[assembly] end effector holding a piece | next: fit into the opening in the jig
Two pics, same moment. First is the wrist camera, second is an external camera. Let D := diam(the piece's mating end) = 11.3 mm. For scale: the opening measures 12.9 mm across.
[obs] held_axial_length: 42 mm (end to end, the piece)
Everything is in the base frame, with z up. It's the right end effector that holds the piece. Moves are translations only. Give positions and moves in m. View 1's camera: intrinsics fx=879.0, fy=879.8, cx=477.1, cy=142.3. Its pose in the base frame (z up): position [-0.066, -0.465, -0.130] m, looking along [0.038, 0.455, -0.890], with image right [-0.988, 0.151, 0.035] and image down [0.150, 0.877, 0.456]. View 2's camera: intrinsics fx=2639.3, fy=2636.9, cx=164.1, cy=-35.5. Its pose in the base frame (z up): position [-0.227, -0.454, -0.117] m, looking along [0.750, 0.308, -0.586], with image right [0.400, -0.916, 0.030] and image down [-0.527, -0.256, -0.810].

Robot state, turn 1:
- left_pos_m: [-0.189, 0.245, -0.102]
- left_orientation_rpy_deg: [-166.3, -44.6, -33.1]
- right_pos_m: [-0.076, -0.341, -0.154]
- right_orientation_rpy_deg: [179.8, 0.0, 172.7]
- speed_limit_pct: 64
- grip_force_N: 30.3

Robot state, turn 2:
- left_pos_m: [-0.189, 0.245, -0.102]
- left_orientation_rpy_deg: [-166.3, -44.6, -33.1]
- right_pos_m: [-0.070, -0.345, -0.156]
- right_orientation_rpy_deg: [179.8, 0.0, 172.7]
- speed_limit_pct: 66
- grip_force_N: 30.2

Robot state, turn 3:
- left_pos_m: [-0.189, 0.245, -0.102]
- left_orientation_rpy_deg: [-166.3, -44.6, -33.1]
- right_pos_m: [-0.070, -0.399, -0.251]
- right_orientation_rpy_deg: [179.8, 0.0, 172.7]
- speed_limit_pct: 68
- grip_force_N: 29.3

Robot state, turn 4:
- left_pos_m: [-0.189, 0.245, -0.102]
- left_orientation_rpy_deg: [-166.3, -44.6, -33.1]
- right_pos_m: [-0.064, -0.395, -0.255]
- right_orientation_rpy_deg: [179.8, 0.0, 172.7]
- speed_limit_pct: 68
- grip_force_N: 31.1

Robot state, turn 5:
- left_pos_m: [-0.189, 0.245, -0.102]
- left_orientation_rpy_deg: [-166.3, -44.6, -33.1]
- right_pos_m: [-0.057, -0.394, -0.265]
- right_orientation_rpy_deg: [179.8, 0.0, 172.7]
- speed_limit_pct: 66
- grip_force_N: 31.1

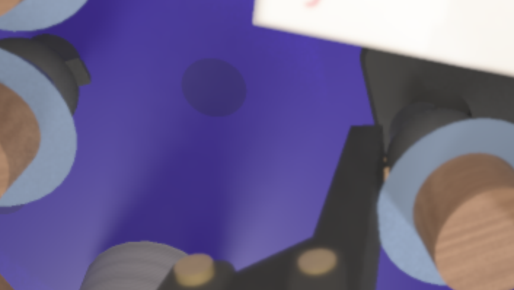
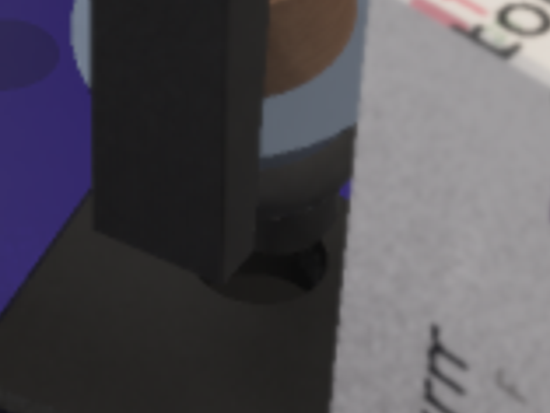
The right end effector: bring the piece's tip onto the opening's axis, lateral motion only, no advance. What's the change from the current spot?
[-0.004, 0.000, 0.000]
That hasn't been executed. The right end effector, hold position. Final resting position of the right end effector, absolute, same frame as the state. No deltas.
[-0.057, -0.394, -0.265]
